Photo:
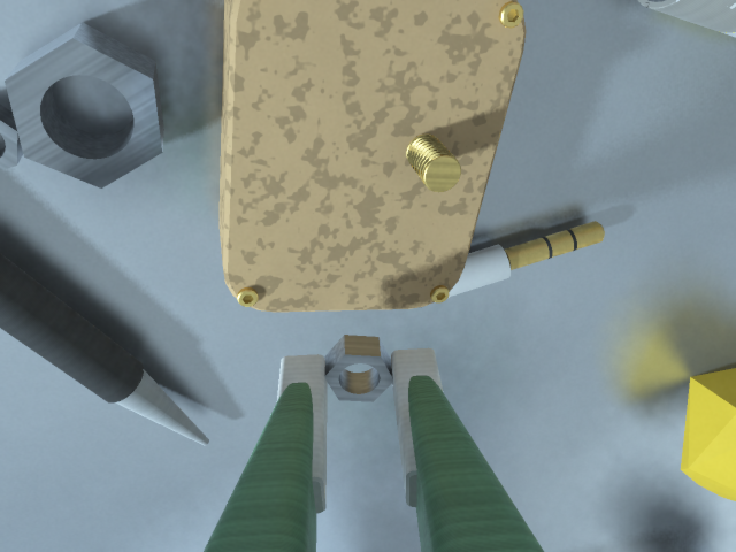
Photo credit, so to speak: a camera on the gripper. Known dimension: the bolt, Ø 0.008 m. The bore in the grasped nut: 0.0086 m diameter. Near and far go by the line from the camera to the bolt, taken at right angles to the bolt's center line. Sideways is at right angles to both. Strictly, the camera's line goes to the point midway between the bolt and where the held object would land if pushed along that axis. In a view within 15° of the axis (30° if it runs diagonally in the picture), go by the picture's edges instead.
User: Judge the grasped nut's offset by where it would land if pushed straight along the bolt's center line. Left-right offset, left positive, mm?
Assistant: 32.8 mm
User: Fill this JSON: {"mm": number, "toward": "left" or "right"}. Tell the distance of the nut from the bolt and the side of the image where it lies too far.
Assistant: {"mm": 32.8, "toward": "left"}
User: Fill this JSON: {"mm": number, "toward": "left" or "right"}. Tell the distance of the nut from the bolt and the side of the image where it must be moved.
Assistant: {"mm": 32.8, "toward": "right"}
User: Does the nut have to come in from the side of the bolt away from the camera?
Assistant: Yes
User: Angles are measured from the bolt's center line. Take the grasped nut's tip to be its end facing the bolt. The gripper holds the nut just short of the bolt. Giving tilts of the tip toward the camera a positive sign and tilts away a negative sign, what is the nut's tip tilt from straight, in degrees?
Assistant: -6°
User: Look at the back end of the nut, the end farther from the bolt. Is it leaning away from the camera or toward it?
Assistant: Toward it
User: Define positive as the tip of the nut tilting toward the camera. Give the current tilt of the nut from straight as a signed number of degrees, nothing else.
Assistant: -6
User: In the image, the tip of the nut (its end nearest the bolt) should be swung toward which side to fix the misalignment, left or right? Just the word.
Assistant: left
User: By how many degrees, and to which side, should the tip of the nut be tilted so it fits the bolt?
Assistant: 10° to the left
